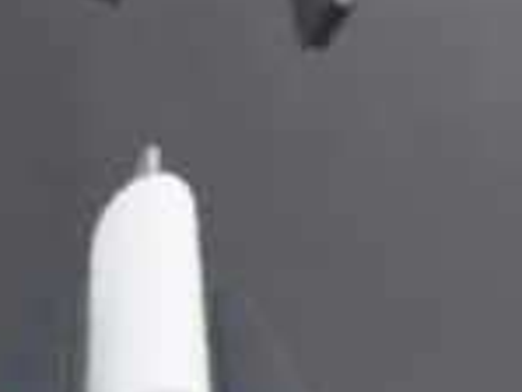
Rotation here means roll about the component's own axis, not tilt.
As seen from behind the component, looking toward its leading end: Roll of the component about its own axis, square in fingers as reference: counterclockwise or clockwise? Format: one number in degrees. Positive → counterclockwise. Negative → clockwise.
-21

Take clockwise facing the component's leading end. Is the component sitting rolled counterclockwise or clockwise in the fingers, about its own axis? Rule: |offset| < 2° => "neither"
Counterclockwise
